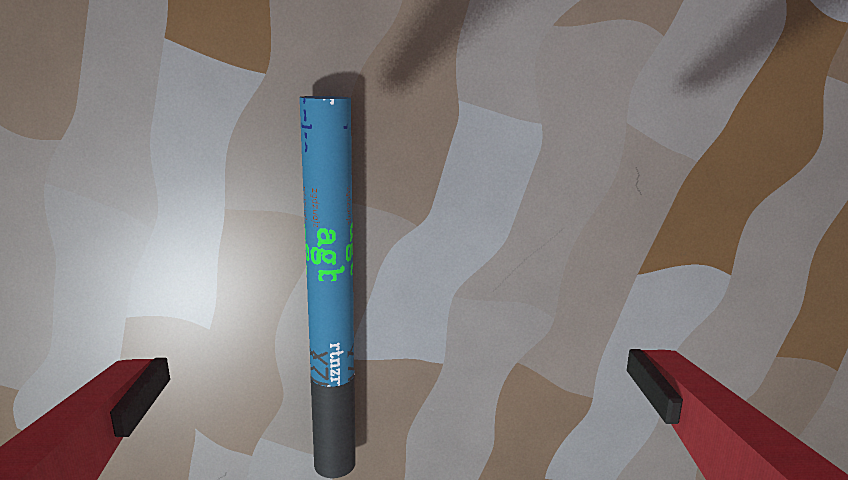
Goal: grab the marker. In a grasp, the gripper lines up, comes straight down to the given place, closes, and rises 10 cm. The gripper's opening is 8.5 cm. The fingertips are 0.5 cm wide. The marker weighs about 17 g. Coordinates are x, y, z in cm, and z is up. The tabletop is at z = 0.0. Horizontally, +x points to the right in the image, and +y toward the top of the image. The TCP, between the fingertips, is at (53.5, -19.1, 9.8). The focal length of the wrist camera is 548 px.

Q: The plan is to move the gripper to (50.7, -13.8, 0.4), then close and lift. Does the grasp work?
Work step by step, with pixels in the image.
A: Open fingertips: (174, 64) and (444, 65)
Their height above the table: 0.4 cm
Way in: clear.
Between the pads: nothing. They close 0.7 cm to the side of it.
Answer: No.

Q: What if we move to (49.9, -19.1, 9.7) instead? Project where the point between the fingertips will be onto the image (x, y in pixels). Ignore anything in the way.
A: (209, 365)

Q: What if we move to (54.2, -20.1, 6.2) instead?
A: (430, 323)

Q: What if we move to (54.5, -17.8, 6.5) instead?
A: (444, 244)

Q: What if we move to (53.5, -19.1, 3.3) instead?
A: (401, 250)

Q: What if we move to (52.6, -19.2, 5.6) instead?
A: (368, 284)

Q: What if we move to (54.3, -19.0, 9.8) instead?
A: (444, 360)
